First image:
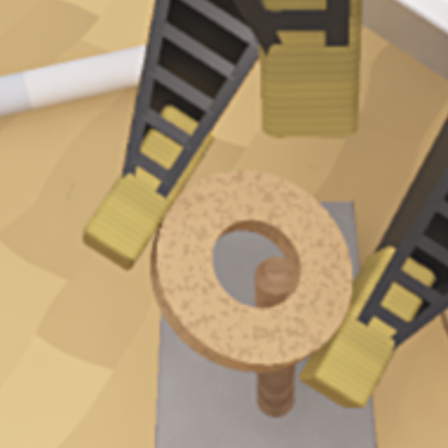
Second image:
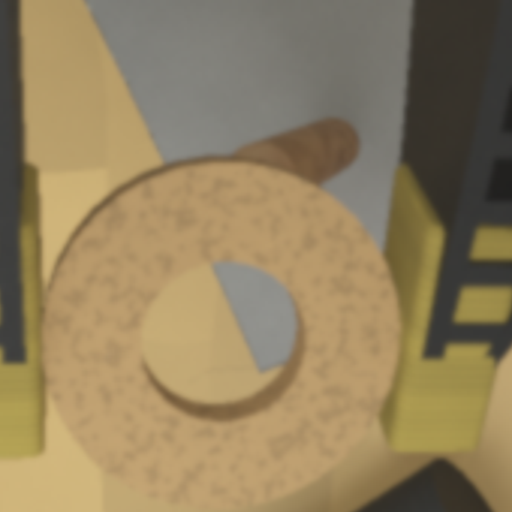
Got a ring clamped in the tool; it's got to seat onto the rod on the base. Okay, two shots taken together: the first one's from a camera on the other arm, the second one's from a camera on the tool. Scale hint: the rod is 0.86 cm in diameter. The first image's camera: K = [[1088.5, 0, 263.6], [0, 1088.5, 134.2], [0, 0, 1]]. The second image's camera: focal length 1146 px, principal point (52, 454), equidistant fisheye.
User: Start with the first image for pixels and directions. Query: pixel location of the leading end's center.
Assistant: (247, 273)
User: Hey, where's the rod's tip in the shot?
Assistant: (276, 269)
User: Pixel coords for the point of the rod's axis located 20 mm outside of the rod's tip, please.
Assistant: (277, 207)
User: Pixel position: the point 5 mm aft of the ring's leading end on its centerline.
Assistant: (256, 263)
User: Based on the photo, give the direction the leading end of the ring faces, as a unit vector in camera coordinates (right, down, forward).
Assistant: [-0.32, 0.46, 0.83]
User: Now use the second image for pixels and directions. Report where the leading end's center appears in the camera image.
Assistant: (217, 328)
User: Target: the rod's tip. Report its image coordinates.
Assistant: (255, 182)
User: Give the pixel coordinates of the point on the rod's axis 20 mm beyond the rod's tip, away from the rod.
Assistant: (207, 205)
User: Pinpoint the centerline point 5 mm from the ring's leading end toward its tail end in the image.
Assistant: (224, 343)
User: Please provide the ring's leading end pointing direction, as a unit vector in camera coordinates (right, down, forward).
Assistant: [0.01, -0.38, 0.92]
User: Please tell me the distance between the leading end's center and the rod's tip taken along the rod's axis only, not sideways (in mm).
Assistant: 16.6 mm
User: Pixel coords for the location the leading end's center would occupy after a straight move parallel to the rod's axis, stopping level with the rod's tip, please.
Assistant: (255, 294)
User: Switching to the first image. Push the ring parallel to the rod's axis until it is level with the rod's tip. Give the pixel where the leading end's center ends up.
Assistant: (249, 323)
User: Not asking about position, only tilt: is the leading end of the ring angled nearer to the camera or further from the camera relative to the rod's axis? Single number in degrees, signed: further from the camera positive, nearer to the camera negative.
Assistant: 11.7
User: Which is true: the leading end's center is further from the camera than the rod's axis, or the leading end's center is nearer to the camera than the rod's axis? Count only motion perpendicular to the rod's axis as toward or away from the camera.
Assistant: nearer
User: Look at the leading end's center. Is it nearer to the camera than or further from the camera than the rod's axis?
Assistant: nearer
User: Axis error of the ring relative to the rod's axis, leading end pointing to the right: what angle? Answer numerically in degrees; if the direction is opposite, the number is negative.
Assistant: -18.9
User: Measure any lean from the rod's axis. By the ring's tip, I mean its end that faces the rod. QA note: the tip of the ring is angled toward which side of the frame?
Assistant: Left
